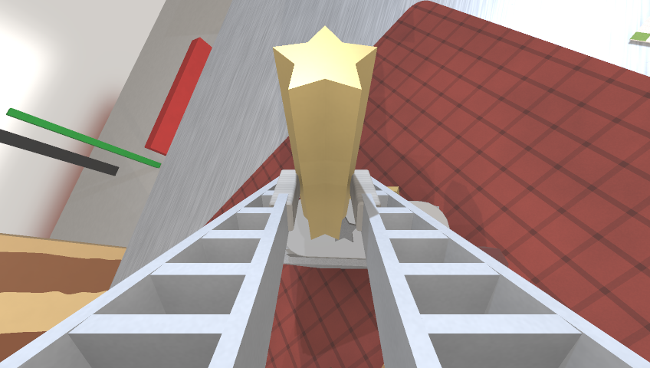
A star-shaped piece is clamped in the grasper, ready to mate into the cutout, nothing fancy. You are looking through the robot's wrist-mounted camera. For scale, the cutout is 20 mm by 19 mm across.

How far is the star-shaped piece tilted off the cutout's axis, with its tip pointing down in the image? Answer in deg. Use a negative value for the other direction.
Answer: 9
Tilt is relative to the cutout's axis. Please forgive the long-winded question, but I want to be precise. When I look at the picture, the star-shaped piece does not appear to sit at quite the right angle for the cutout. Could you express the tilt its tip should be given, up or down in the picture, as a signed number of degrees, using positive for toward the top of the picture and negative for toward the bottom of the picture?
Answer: +9°
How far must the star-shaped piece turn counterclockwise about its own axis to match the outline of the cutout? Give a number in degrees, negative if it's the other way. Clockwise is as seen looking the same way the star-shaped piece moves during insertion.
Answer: -2
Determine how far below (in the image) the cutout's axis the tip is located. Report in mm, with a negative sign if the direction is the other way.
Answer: 8.6
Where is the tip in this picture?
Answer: [324, 221]
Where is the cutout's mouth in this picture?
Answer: [344, 229]
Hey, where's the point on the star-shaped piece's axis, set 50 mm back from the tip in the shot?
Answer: [324, 155]
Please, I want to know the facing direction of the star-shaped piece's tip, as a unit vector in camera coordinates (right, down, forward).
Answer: [0.00, 0.50, 0.87]
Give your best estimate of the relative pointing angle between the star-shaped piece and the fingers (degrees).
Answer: 56 deg
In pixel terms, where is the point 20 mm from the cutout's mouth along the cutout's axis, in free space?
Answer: [346, 223]
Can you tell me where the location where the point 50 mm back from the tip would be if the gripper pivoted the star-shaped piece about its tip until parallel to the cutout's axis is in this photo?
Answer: [323, 180]
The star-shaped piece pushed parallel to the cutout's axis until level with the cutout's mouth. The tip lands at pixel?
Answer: [325, 242]
